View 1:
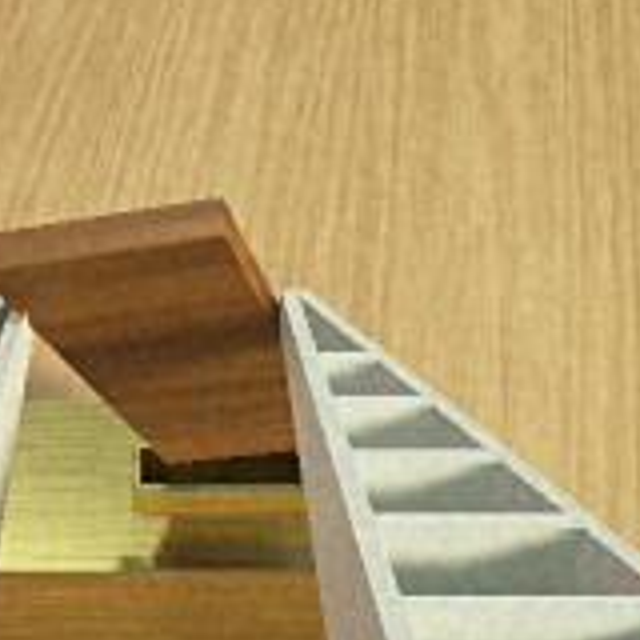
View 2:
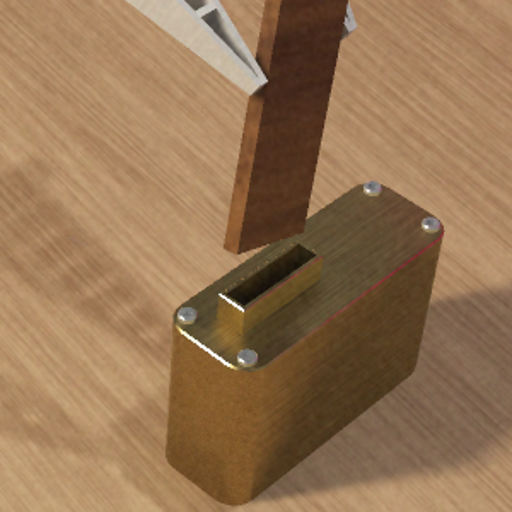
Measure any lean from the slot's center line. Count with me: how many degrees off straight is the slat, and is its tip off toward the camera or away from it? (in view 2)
18 degrees, toward the camera.
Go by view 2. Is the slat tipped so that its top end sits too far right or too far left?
right
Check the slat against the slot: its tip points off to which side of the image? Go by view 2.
Left
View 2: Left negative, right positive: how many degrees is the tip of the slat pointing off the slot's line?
-4°
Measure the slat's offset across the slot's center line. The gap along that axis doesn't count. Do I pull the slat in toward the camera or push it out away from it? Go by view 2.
Push it out away from the camera, 1.3 mm.
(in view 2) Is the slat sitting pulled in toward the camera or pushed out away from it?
Pulled in toward the camera, 1.3 mm.
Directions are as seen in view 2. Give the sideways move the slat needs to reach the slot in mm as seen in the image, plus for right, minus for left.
+3.3 mm
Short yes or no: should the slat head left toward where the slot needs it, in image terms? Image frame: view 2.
No
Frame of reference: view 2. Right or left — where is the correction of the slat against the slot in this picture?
Right
